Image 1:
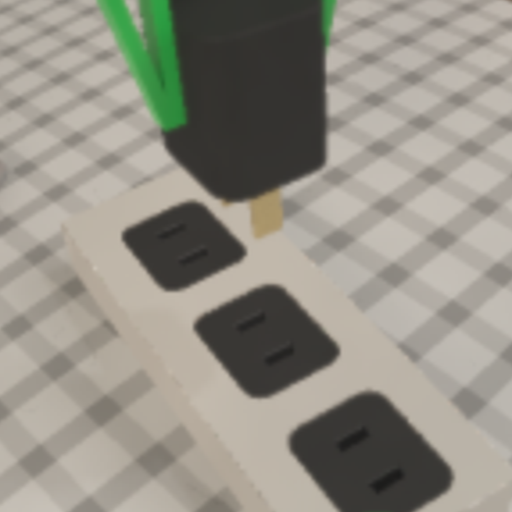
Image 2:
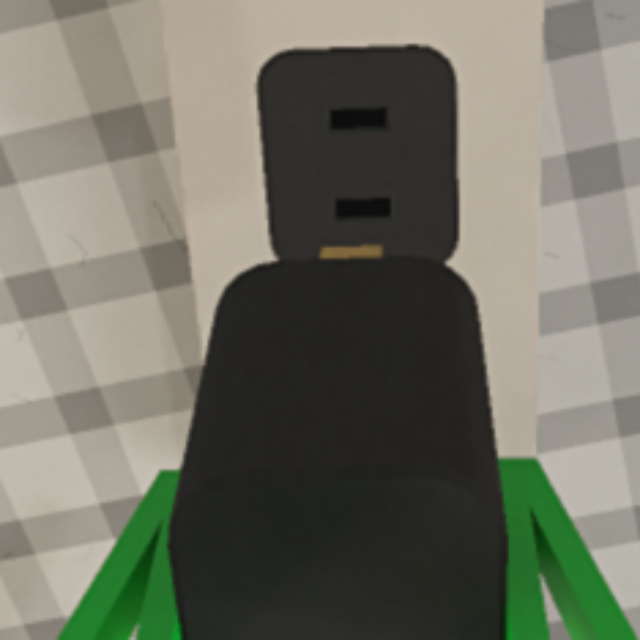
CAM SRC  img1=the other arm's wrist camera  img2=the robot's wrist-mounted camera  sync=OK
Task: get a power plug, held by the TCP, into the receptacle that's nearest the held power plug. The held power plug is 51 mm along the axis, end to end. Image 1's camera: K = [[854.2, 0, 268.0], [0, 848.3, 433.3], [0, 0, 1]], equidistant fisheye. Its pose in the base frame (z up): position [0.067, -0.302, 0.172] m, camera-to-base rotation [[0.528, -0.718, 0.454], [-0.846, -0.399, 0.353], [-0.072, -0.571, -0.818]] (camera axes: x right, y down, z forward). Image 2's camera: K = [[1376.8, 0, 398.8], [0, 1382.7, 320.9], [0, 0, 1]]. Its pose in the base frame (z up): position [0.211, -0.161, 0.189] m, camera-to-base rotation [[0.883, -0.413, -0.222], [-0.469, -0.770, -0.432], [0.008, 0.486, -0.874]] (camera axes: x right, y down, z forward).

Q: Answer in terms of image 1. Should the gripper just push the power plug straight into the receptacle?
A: Yes. It's lined up and straight, so slide it straight in.
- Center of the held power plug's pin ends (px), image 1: (251, 217)
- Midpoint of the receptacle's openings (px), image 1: (265, 337)
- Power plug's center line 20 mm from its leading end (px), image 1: (243, 138)
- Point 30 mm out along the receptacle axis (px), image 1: (254, 244)
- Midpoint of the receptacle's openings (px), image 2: (360, 165)
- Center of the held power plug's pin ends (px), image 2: (354, 304)
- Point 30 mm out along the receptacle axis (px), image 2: (356, 268)
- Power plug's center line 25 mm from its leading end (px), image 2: (350, 435)
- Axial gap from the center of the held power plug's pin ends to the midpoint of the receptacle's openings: 38.0 mm
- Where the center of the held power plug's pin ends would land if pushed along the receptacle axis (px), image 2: (360, 167)
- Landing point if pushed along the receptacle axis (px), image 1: (265, 338)
